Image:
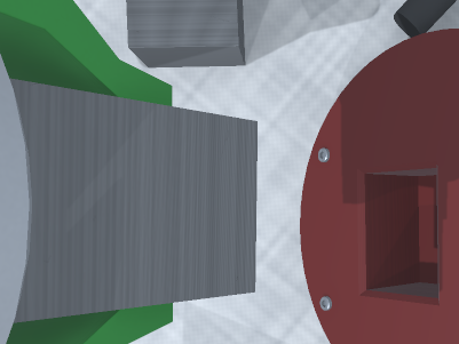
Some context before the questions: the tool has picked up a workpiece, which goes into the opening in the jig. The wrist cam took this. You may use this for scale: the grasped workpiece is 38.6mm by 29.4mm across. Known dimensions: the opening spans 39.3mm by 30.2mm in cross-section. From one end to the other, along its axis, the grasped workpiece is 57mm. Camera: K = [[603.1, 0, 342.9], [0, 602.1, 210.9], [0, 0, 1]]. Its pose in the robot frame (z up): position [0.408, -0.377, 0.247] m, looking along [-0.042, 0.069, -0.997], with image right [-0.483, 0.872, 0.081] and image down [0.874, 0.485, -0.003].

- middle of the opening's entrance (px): [395, 232]
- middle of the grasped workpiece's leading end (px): [214, 206]
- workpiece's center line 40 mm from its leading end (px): [47, 202]
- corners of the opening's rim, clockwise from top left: [360, 173], [432, 167], [434, 298], [362, 290]
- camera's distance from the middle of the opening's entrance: 19.2 cm
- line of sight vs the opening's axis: 41 deg
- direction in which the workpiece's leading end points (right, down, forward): [0.62, 0.01, 0.78]
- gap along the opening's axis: 66 mm
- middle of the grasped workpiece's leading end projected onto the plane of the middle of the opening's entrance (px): [396, 205]

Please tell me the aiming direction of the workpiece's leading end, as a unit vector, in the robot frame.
[-0.33, 0.60, -0.73]

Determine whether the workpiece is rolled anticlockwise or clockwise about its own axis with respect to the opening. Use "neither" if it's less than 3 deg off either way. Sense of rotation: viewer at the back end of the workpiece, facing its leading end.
neither

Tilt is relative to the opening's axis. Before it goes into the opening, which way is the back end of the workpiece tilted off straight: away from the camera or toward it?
The back end is tilted 8° toward the camera.

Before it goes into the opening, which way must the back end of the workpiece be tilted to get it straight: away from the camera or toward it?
The back end must be tilted 8° away from the camera.

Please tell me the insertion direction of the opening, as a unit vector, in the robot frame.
[-0.39, 0.67, -0.63]

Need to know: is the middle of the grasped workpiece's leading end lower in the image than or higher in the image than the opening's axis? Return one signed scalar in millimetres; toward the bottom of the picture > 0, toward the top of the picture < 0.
-8

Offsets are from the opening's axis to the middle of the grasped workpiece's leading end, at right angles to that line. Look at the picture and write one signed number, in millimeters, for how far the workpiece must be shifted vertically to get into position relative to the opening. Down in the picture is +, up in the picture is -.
+8 mm

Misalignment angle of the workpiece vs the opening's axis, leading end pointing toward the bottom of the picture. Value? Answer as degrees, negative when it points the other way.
+1
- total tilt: 8 deg
